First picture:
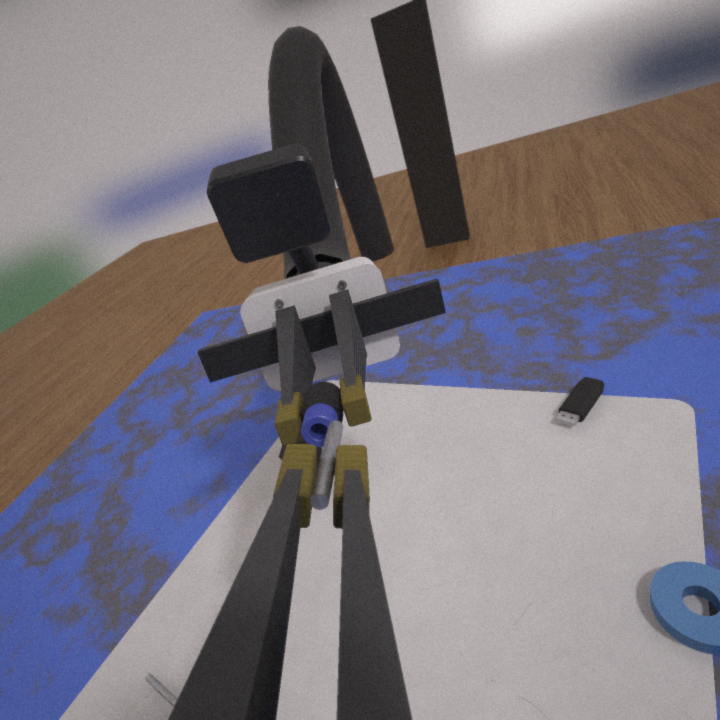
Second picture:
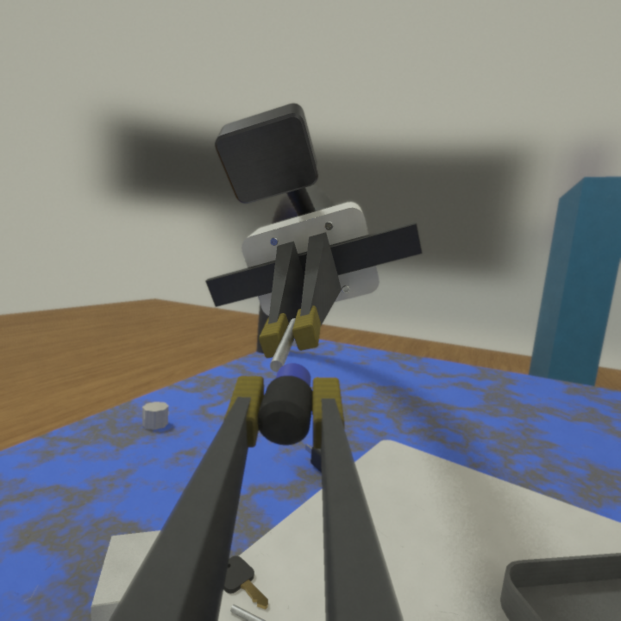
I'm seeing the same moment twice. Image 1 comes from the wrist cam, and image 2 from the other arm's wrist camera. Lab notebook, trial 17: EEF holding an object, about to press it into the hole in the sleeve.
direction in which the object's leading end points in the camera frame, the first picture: [0.07, -0.35, 0.94]

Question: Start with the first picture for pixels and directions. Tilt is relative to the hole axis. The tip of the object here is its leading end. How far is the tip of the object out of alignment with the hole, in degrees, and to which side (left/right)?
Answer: 3 degrees, right

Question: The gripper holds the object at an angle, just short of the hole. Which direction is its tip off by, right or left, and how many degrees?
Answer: Right, 3 degrees
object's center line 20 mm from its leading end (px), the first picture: (327, 466)
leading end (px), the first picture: (335, 427)
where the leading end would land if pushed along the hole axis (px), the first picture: (336, 421)
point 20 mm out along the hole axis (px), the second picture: (300, 348)
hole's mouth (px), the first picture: (318, 432)
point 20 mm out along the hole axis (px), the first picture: (312, 471)
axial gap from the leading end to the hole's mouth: 3.1 mm

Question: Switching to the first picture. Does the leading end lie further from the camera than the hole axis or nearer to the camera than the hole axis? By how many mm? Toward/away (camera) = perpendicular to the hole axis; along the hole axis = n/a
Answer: 4.0 mm nearer

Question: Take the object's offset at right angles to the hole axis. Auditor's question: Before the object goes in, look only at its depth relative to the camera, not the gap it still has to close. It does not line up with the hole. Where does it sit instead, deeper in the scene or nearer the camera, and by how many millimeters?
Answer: Nearer the camera, 4.0 mm
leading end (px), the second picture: (276, 366)
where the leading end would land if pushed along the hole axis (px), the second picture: (274, 371)
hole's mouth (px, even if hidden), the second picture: (293, 377)
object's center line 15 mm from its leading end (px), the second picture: (285, 344)

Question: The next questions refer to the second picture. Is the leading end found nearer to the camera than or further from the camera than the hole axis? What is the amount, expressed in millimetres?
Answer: 0.3 mm nearer

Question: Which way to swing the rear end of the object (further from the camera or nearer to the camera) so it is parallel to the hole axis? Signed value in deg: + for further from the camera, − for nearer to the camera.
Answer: 2

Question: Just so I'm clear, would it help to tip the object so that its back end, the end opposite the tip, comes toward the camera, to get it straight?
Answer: No
